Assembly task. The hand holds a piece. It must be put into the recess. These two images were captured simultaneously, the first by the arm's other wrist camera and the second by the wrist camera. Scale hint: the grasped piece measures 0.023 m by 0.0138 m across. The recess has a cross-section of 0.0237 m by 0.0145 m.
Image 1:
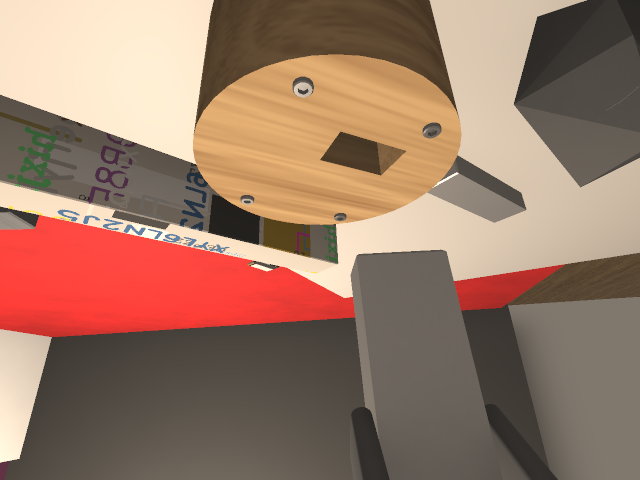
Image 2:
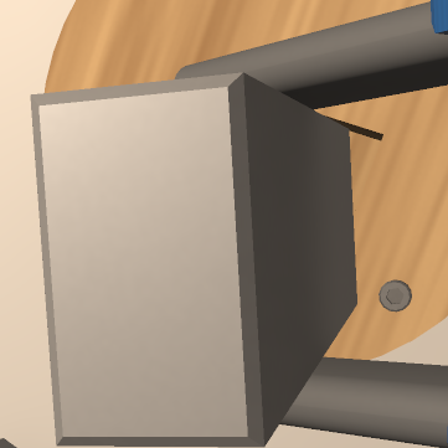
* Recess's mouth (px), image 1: (362, 155)
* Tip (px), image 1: (395, 260)
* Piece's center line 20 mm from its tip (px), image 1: (408, 336)
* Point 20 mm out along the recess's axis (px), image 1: (368, 210)
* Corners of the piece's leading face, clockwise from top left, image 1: (358, 253), (441, 249), (426, 267), (353, 270)
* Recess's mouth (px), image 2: (316, 188)
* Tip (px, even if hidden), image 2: (301, 220)
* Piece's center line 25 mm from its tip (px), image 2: (273, 228)
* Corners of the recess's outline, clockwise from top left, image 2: (300, 107), (383, 134), (333, 269), (252, 240)
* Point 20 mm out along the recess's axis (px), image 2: (296, 186)
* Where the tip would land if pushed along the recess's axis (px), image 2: (337, 218)
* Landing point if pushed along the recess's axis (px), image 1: (380, 148)
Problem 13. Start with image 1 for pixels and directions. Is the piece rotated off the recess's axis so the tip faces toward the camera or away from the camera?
Away
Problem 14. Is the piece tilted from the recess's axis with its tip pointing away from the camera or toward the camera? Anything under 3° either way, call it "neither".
neither
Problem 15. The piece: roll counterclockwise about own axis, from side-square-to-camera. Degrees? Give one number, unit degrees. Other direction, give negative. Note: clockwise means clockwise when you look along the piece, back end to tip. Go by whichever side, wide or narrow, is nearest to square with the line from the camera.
-16
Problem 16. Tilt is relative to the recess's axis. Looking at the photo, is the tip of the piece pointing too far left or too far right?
It's pointing too far left.
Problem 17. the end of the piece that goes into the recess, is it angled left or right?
left
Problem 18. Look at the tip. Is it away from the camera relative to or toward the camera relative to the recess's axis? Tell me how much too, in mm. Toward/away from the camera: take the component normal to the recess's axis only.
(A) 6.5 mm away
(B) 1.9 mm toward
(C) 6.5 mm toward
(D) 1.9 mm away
B
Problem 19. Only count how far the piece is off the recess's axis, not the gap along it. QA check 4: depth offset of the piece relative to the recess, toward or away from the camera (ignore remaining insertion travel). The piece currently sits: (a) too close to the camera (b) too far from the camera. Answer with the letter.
a
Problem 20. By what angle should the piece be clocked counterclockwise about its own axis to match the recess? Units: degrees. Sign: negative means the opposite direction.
-23
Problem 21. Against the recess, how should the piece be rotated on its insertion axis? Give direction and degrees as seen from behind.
Clockwise 23°
